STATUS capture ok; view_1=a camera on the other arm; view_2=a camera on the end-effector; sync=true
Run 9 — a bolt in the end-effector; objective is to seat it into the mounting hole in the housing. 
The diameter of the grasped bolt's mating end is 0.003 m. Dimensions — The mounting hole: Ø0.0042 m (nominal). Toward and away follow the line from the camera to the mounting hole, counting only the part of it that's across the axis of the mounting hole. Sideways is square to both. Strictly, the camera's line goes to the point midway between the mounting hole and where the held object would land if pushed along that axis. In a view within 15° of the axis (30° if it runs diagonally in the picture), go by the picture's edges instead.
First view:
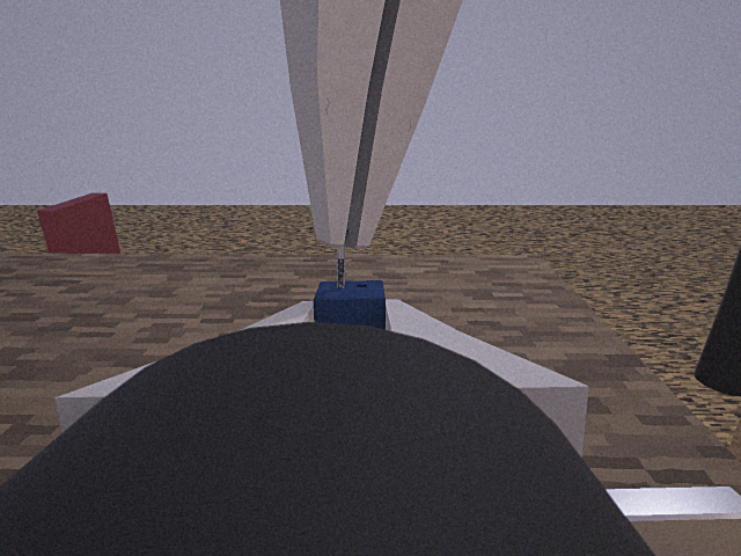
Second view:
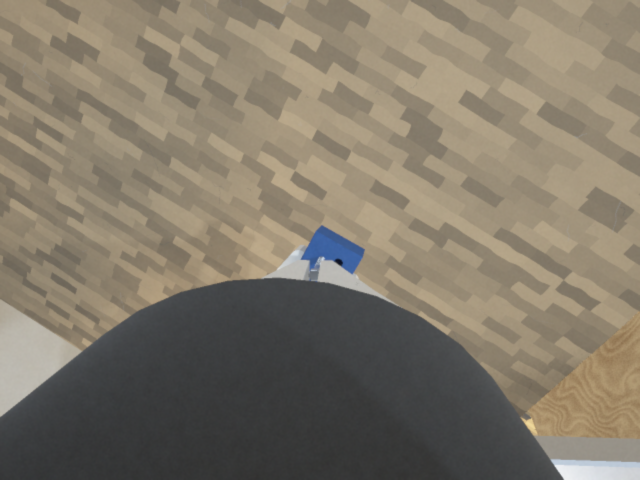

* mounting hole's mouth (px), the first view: (361, 285)
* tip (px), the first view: (340, 287)
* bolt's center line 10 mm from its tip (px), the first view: (341, 260)
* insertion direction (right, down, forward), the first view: [0.02, 0.97, 0.25]
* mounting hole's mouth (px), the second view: (338, 262)
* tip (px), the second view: (321, 259)
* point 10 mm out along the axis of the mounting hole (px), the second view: (335, 269)
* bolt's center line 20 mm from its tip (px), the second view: (314, 274)
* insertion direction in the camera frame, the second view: [0.18, -0.21, 0.96]
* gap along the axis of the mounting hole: 0.000 m
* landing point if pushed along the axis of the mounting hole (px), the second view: (321, 259)
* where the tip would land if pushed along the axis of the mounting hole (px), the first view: (340, 287)
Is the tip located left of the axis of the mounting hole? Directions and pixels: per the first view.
yes
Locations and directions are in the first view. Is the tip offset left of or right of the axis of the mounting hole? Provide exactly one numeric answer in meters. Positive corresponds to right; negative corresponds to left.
-0.008
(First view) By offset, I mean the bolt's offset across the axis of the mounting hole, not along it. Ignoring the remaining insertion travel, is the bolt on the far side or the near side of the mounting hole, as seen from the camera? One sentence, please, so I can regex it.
It is on the near side.
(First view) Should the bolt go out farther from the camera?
Yes
